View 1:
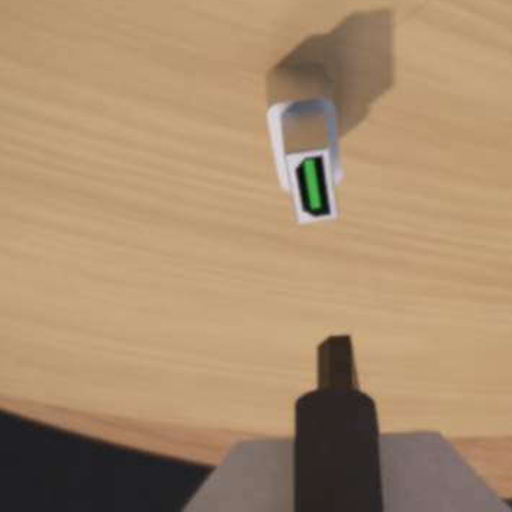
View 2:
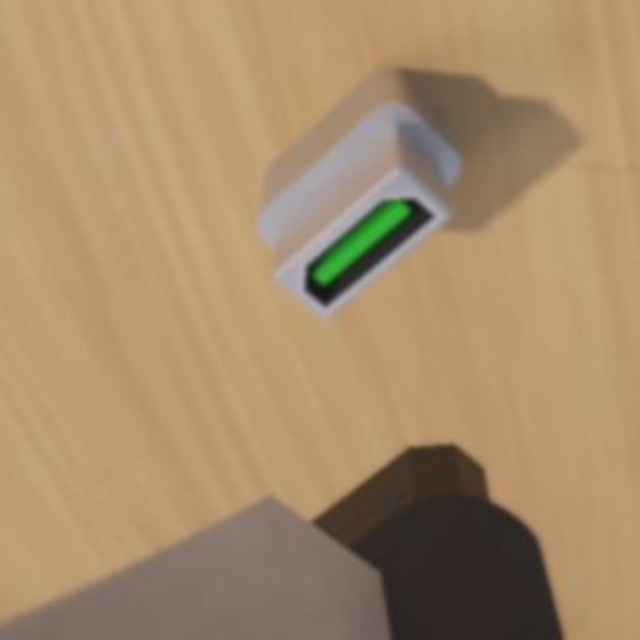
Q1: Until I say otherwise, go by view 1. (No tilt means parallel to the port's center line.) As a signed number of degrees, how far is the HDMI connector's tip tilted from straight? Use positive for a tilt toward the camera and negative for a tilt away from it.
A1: -4°
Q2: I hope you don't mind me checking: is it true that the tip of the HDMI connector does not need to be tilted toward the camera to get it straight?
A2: No
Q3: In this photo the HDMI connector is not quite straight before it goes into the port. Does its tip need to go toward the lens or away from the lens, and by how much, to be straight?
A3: Toward the lens, 4°
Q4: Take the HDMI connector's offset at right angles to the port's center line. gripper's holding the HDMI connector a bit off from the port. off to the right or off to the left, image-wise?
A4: to the left
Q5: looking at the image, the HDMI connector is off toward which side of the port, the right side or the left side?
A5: the left side
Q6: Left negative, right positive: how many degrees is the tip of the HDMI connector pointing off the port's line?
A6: 8°
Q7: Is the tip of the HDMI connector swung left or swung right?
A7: It's swung right.
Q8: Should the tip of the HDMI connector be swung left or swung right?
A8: It should be swung left.
